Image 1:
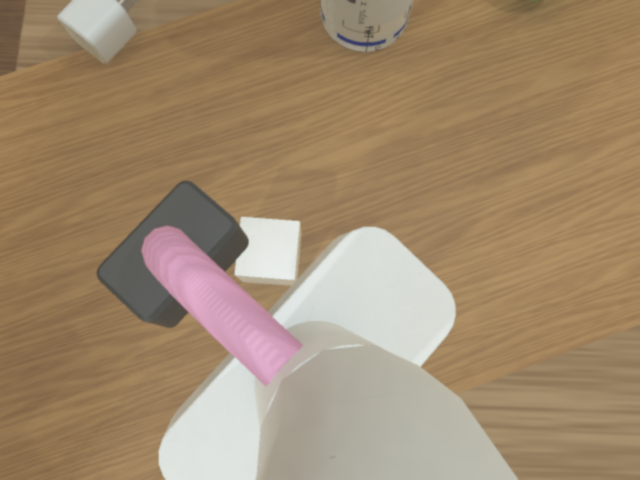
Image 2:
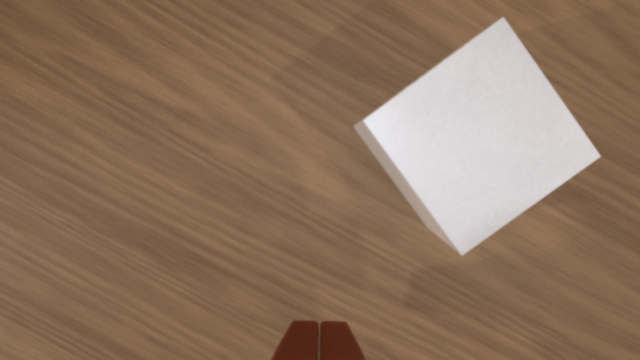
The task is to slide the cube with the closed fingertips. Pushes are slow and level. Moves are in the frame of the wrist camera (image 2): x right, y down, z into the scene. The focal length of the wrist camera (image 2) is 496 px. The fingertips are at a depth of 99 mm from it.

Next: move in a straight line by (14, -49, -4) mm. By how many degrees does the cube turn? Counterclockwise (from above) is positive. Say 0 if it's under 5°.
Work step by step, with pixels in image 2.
The push goes from (319, 339) to (393, 88).
In image 2, it goes mostly up.
The center of mass is at (459, 139). Projected to the push's height, it's at (468, 138).
The push's line passes left of the center of mass.
Pushing up, left of the center of mass, turns it clockwise.
Answer: -38

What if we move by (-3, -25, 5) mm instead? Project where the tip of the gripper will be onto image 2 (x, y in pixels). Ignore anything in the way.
(304, 210)

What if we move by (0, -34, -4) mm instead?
(319, 166)

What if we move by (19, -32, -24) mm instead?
(447, 175)
